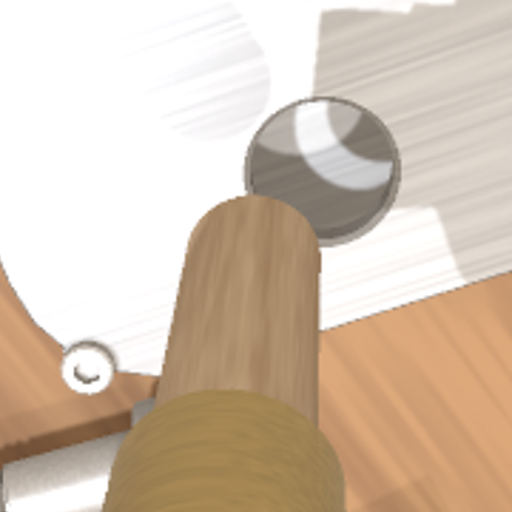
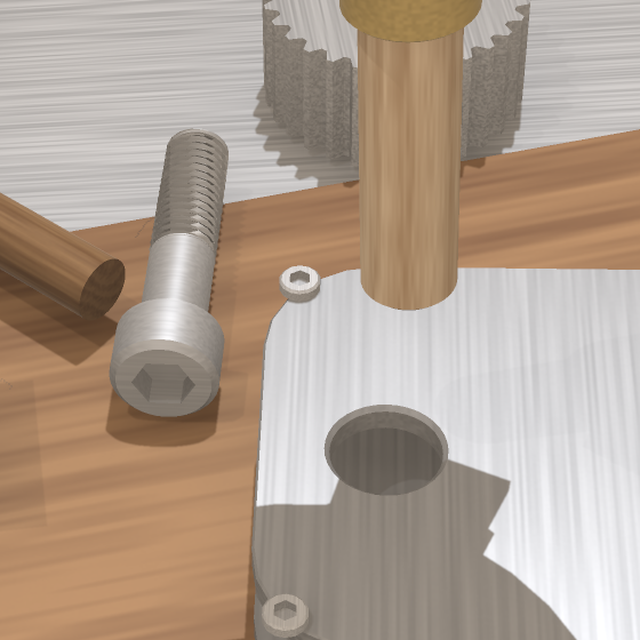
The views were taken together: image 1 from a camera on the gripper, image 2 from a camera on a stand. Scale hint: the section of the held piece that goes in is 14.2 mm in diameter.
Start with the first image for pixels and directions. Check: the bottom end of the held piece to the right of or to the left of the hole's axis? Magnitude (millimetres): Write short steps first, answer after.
Tip at [253, 254], hole at [322, 173]
Gap along the axis ≈ 28.0 mm
Pushed straight in, it lands at [255, 173]
Its miss has a component of 66.9 px to the left
Scale that way ≈ 8.32 px/mm
Offset = 66.9 / 8.32 = 8.0 mm
Answer: Left, 8.0 mm

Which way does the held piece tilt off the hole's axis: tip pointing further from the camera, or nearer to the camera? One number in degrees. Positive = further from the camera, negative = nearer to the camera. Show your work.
Tip at [253, 254]
30 mm back along its center line: [239, 383]
If it were straight, that would be at [251, 371]
The difference has a component of 11.3 px further from the camera
At about 10.2 px/mm, that's 11.3 / 10.2 = 1.1 mm
Its tail end leans asin(1.1 / 30) = 2° that way, so its tip points nearer to the camera
Answer: -2
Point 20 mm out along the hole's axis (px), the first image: [327, 229]
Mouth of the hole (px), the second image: [386, 449]
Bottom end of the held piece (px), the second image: [408, 283]
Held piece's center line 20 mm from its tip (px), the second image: [409, 176]
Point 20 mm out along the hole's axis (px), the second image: [389, 358]
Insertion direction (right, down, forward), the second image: [0.07, 0.69, 0.72]
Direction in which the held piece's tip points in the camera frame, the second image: [0.09, 0.72, 0.69]
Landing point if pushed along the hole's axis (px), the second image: [403, 413]

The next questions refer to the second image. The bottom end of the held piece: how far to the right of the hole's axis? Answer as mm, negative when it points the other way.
2.5

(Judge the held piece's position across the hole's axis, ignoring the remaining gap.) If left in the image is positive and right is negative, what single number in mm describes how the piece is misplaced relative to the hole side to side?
-2.5 mm

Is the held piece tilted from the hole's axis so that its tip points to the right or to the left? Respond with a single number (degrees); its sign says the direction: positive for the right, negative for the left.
1

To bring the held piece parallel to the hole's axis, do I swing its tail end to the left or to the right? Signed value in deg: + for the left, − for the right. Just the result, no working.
-1
